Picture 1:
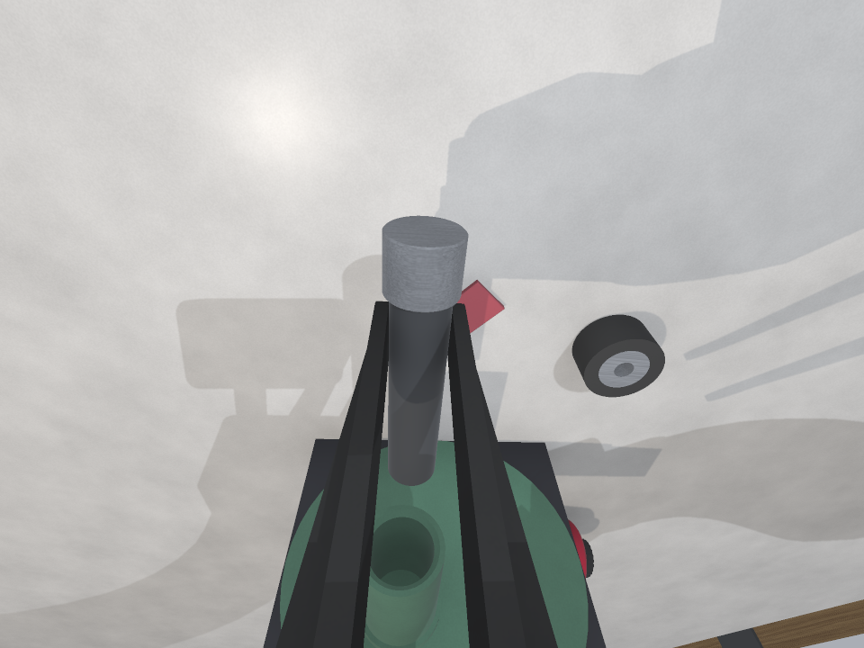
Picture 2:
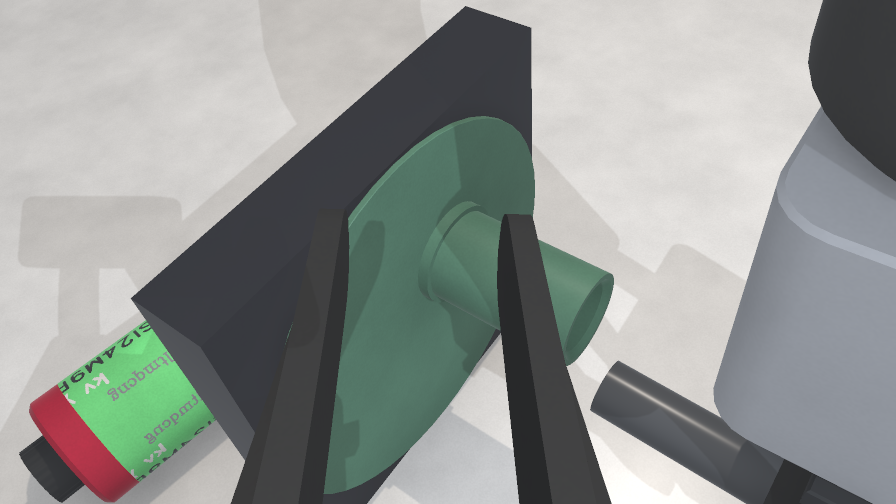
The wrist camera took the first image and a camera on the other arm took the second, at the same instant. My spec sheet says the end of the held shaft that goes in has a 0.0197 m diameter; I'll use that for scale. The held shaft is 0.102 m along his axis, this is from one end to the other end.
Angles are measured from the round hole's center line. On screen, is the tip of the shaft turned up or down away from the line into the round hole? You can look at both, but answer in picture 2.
up
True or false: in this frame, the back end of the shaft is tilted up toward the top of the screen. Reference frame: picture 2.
False
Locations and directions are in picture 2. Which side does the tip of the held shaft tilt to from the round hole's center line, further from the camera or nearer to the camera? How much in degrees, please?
2° nearer
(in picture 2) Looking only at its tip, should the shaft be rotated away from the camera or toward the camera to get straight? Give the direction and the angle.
Away from the camera, 2°
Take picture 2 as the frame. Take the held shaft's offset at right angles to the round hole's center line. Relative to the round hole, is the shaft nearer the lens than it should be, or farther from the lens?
Farther
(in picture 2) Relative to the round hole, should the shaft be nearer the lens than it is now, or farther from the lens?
Nearer
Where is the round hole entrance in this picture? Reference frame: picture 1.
(401, 546)
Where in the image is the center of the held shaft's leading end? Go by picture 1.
(411, 464)
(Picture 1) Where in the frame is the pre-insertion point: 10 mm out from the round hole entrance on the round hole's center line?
(401, 533)
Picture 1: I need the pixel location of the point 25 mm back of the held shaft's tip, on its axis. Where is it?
(413, 423)
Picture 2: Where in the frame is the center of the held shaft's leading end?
(605, 385)
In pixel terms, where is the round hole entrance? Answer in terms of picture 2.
(588, 320)
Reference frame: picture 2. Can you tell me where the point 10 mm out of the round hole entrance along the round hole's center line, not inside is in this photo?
(616, 334)
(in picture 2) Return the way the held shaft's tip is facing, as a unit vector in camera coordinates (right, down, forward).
[-0.80, -0.44, 0.41]
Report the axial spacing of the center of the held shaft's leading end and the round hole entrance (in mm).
9.7
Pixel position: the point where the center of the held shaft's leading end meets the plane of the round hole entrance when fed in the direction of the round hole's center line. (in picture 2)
(580, 372)
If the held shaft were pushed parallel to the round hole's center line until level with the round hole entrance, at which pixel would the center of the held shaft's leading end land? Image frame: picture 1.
(410, 478)
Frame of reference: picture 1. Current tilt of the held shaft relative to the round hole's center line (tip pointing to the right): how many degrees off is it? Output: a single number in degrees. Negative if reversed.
-1
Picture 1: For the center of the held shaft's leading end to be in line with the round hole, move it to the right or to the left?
Left
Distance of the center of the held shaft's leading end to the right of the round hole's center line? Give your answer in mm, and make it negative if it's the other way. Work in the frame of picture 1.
2.7
